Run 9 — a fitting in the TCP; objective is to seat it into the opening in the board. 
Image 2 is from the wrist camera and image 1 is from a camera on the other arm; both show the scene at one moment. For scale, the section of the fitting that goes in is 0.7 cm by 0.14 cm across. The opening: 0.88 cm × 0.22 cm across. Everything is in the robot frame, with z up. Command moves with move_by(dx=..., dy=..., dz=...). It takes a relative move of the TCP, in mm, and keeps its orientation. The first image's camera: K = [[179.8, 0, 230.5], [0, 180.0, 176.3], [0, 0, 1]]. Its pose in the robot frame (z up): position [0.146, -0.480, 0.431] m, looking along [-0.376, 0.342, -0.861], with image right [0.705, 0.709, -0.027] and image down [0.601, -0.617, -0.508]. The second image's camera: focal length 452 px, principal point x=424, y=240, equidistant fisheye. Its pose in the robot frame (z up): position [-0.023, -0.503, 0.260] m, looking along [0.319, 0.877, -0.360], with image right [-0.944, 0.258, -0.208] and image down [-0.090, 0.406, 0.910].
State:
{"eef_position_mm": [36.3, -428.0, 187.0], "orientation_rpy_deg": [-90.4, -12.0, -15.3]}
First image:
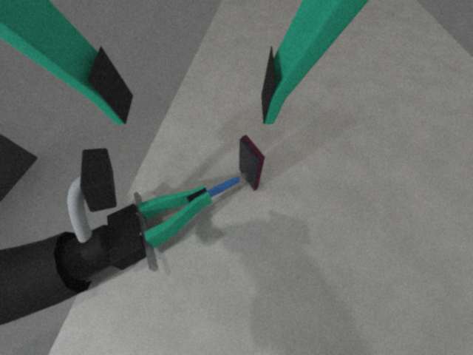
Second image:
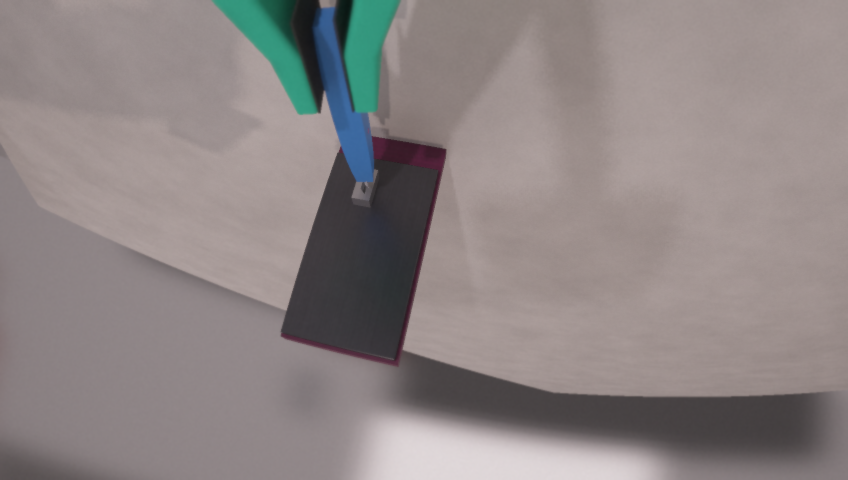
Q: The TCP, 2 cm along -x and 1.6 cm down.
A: move_by(dx=-20.0, dy=0.0, dz=-16.0)
